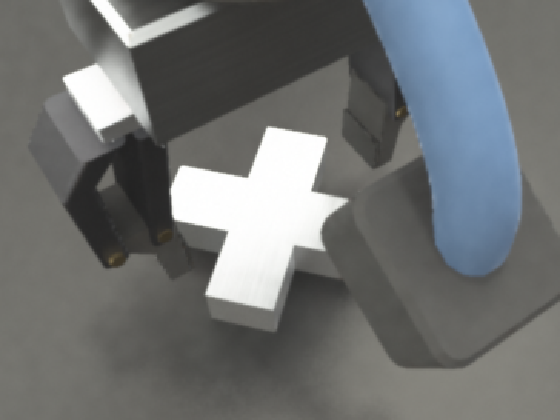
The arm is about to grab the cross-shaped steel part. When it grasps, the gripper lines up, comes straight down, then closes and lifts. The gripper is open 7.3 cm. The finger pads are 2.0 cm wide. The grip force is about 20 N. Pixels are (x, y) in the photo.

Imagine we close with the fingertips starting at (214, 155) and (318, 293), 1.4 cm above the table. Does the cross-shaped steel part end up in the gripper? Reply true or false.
true
